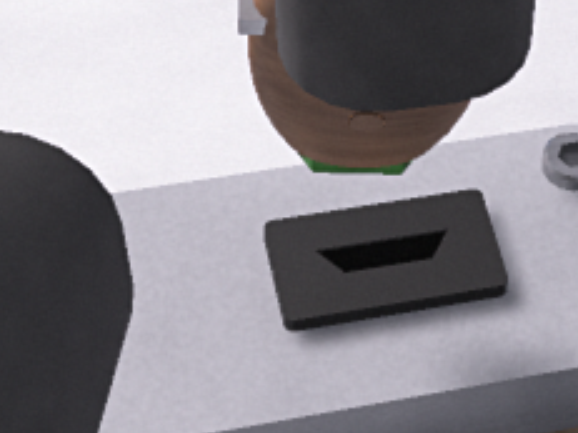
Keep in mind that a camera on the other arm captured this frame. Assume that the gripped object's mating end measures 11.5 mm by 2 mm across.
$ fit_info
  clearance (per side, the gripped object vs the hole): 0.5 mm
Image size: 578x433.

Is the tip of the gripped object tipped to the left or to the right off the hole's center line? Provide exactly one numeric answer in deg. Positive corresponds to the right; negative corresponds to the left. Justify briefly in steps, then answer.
Tip at [357, 165]
10 mm back along its center line: [362, 111]
If it were straight, that would be at [360, 98]
The difference has a component of 3.3 px to the right
At about 11.26 px/mm, that's 3.3 / 11.26 = 0.3 mm
Its back end leans asin(0.3 / 10) = 2° that way, so its tip points to the left
Answer: -2
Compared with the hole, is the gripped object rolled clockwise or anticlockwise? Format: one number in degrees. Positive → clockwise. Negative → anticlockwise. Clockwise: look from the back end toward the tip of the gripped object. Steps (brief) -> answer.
Across its tip, its midline runs from [301, 163] to [412, 166]
Matched to the hole, that would run from [302, 173] to [410, 156]
So it's rolled about 12° clockwise
Answer: 12
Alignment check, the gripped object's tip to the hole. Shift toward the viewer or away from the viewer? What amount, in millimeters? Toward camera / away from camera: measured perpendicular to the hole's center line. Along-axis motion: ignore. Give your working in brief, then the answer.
Tip at [357, 165], hole at [385, 252]
Gap along the axis ≈ 15.3 mm
Pushed straight in, it lands at [352, 255]
Its miss has a component of 4.6 px toward the viewer
Scale that way ≈ 8.21 px/mm
Offset = 4.6 / 8.21 = 0.6 mm
Answer: 0.6 mm away
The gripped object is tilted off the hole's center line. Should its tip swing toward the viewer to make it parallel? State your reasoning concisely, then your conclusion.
Tip at [357, 165]
10 mm back along its center line: [362, 111]
If it were straight, that would be at [360, 98]
The difference has a component of 12.7 px toward the viewer
At about 8.87 px/mm, that's 12.7 / 8.87 = 1.4 mm
Its back end leans asin(1.4 / 10) = 8° that way, so its tip points away from the viewer
Answer: yes
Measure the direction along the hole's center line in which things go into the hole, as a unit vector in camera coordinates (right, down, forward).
[-0.09, 0.51, 0.85]
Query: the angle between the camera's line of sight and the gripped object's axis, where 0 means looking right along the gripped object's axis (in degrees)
28
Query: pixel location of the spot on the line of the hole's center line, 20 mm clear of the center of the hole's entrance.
[394, 131]
